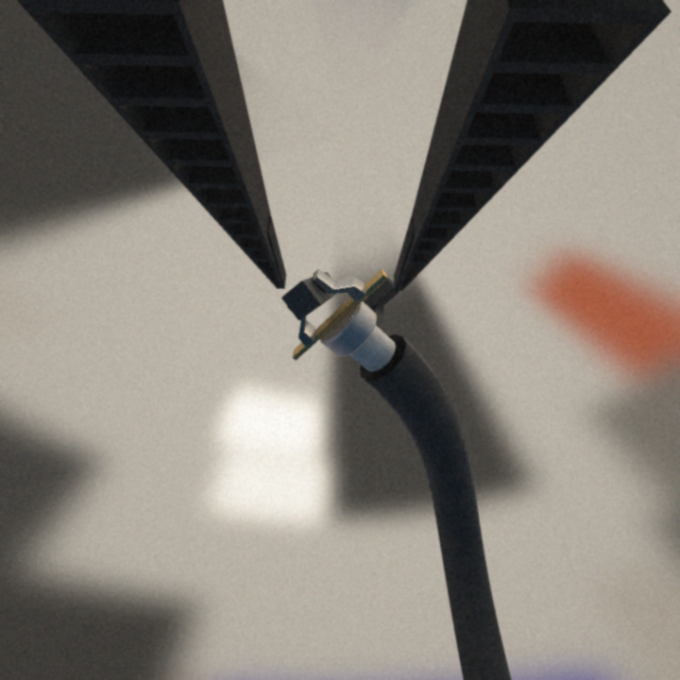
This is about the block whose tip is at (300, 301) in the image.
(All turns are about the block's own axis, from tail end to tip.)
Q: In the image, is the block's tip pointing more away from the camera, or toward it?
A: Toward
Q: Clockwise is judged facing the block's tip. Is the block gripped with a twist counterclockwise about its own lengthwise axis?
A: No
